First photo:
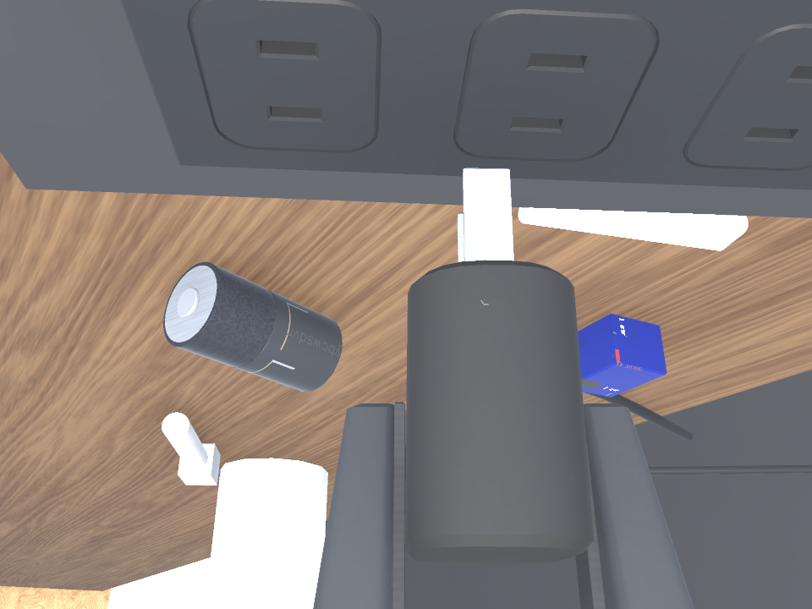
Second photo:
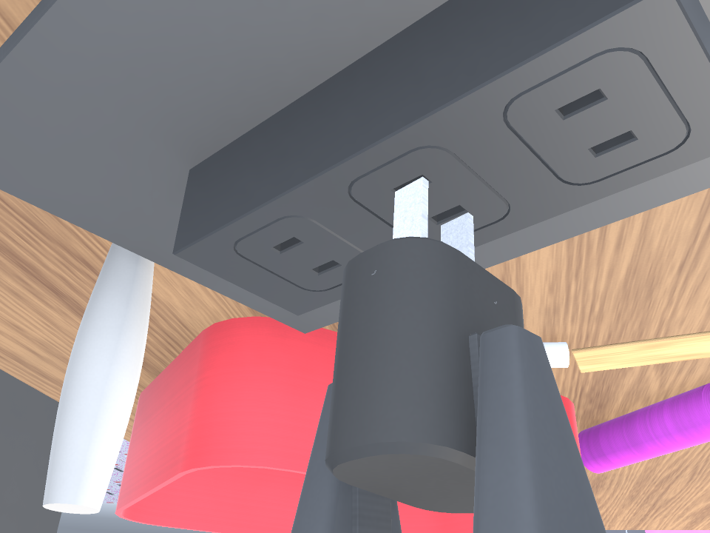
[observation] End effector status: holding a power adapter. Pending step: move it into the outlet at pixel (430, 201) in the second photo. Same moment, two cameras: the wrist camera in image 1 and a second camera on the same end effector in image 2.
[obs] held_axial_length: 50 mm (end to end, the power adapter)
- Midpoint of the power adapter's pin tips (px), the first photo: (481,193)
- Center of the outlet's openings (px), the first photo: (547,95)
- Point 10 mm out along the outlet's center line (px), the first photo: (553,154)
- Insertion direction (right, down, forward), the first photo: [0.00, -0.90, 0.43]
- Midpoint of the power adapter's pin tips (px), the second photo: (434,202)
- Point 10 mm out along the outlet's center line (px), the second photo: (431,242)
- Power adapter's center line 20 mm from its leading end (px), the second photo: (434,299)
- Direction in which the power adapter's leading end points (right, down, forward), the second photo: [0.07, -0.83, 0.55]
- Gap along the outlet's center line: 9.7 mm
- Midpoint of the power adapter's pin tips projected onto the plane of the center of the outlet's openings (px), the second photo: (433,160)
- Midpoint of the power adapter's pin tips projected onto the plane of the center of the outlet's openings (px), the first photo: (479,138)
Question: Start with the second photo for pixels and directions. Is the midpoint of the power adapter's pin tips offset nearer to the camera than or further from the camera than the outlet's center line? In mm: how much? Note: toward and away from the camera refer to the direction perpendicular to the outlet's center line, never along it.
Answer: 12.9 mm nearer
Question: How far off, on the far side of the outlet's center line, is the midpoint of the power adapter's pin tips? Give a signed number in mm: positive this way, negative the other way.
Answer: -12.9
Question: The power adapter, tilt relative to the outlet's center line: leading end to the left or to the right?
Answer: Right
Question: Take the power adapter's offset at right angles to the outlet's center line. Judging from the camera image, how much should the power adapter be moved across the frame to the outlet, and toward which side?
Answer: 0.9 mm toward the left
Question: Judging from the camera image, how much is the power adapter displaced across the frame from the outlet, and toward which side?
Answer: 0.9 mm toward the right
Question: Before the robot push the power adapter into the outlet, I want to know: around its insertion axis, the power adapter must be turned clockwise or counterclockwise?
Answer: Clockwise
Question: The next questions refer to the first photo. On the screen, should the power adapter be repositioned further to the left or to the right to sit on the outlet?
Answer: It should be repositioned further to the right.
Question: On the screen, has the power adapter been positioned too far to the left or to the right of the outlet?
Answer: It has been positioned too far to the left.
